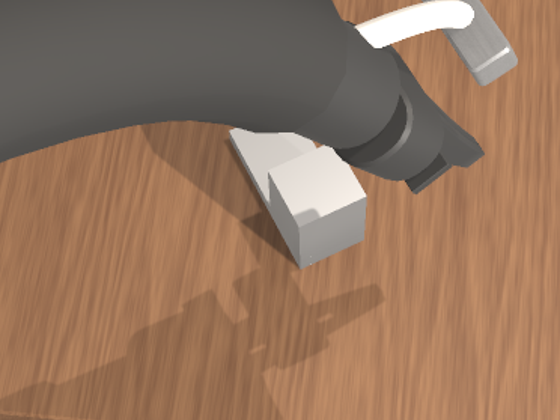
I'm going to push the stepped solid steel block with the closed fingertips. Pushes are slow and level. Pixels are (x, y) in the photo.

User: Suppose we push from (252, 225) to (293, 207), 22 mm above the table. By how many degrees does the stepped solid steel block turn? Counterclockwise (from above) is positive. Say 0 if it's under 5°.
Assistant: 0

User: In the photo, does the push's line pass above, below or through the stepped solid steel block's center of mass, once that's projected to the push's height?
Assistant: Through it

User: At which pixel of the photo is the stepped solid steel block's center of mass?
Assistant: (308, 195)

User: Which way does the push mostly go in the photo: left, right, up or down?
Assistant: right
